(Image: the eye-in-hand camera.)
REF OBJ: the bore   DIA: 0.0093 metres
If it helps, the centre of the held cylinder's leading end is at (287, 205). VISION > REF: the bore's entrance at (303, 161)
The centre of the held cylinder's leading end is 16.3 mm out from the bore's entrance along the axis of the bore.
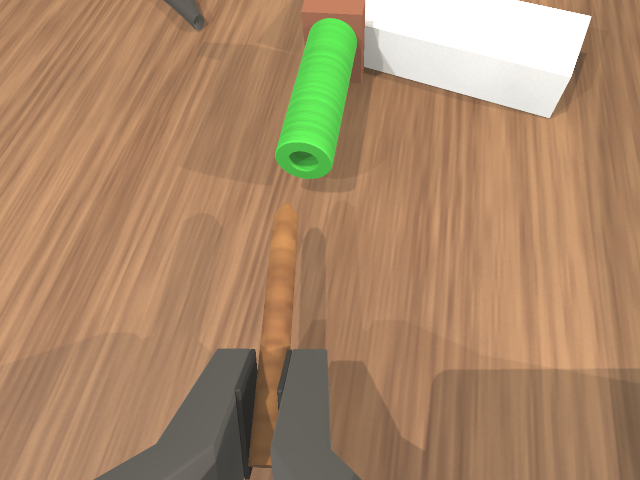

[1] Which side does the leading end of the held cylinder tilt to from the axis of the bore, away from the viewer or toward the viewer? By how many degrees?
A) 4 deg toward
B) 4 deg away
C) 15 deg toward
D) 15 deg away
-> B
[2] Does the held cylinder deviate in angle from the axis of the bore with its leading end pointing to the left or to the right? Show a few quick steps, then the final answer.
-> Leading end at (287, 205)
50 mm back along its center line: (272, 382)
If it were straight, that would be at (243, 381)
The difference has a component of 28.2 px to the right
At about 4.33 px/mm, that's 28.2 / 4.33 = 6.5 mm
Its rear end leans asin(6.5 / 50) = 7° that way, so its leading end points to the left
Final answer: left
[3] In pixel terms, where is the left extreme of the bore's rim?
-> (288, 157)
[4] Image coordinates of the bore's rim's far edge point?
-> (301, 170)
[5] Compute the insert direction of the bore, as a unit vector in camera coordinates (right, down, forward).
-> [0.17, -0.87, 0.46]
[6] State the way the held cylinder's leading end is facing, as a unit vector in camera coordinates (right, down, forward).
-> [0.03, -0.86, 0.51]
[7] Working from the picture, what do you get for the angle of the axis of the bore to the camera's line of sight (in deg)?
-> 52 deg
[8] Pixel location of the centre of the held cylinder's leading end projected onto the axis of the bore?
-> (292, 206)
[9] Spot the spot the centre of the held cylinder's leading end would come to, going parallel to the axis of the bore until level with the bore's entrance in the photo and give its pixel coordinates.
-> (298, 161)
